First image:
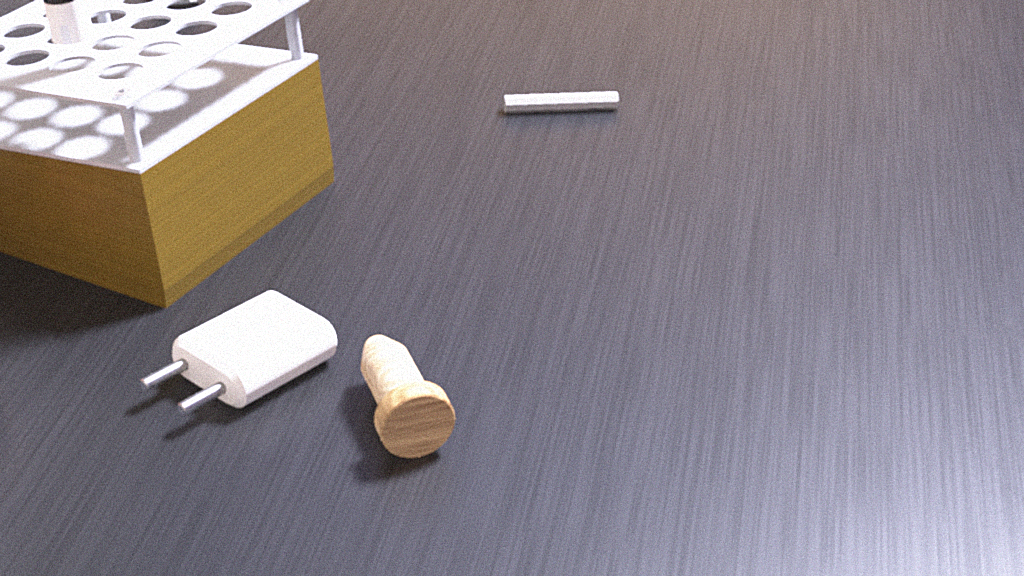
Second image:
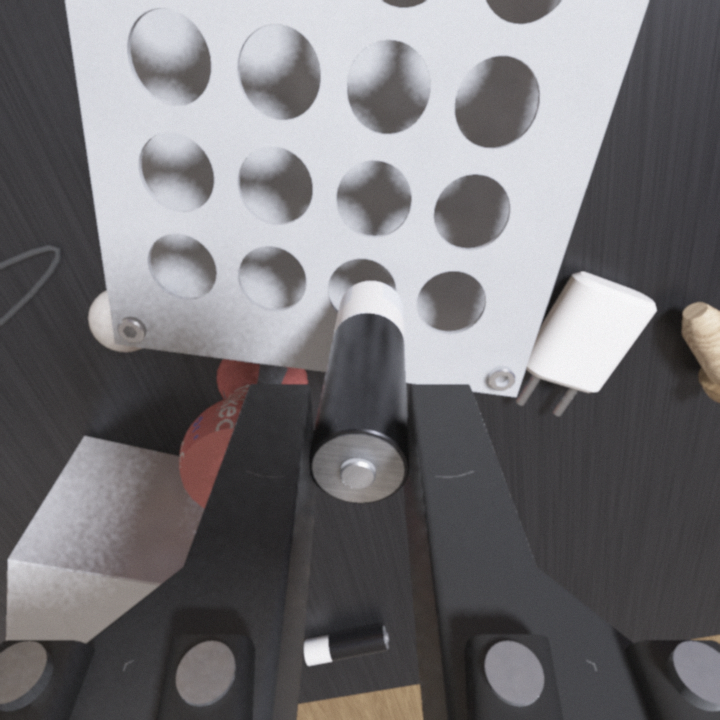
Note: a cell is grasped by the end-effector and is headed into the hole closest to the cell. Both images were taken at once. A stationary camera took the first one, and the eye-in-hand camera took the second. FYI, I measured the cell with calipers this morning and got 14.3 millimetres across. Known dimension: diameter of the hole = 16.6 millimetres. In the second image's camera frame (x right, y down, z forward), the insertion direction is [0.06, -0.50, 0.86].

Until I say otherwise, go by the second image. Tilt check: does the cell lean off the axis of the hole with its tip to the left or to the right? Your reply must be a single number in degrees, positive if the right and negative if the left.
0

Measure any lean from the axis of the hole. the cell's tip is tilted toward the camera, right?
yes

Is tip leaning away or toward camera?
toward
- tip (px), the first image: (73,38)
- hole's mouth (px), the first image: (72,64)
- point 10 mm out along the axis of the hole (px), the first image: (67,37)
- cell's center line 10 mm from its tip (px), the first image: (66,11)
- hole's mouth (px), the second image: (361,291)
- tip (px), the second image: (371,310)
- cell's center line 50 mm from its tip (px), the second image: (358,470)
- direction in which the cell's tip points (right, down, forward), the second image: [0.06, -0.53, 0.85]
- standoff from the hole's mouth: 10.0 mm
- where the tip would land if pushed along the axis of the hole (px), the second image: (372,292)
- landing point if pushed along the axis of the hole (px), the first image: (78,64)

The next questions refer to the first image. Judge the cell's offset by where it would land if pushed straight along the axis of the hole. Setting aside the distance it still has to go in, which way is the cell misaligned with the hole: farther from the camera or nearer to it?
Nearer
